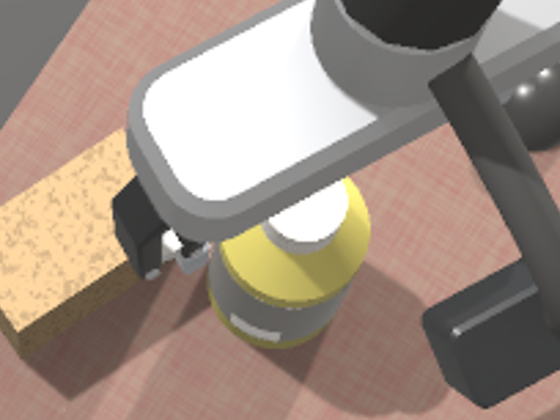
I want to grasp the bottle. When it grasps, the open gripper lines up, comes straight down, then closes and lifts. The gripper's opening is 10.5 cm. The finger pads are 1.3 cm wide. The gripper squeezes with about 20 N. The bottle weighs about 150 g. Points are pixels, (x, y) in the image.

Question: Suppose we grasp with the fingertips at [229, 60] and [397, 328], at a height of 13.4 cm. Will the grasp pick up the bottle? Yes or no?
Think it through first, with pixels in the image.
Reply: Way in: clear.
Between the pads: nothing. They close 1.0 cm short of it.
Answer: No
